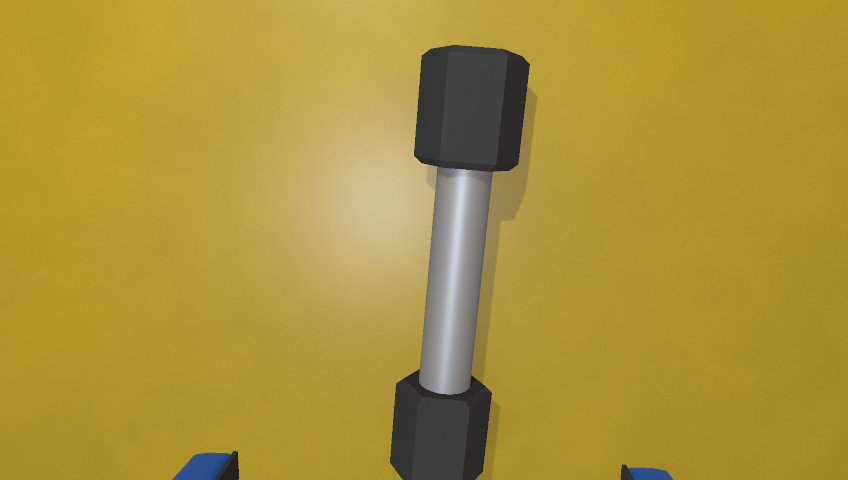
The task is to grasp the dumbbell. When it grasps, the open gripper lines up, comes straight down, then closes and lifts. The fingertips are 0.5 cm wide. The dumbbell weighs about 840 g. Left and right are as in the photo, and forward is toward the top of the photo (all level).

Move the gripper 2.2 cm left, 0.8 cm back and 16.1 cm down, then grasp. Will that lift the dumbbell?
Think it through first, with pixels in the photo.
Open fingertips: (320, 273) and (465, 276)
Their height above the table: 1.3 cm
Way in: a finger hits the dumbbell at (467, 281).
Answer: No
